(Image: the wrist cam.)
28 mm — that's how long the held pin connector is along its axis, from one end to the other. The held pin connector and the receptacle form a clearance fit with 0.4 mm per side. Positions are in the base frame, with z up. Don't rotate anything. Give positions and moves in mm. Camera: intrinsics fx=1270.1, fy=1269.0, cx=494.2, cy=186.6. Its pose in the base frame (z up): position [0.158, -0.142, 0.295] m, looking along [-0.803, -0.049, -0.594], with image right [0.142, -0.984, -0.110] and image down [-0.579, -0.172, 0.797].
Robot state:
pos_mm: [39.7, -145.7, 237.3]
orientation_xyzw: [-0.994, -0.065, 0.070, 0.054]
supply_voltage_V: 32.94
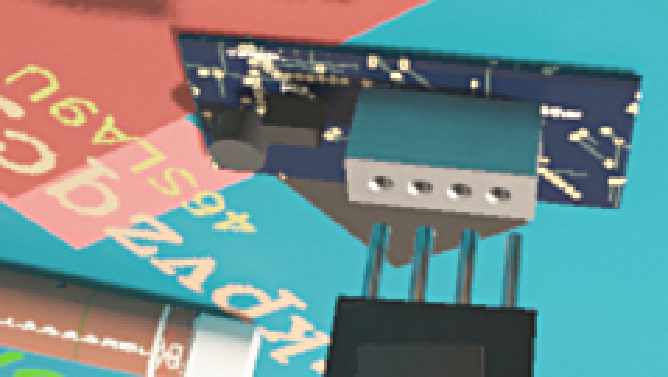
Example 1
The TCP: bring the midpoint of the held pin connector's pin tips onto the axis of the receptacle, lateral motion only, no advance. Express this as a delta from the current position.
[-13.5, 1.5, 0.0]
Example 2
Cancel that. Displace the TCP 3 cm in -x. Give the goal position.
[9.7, -145.7, 237.3]
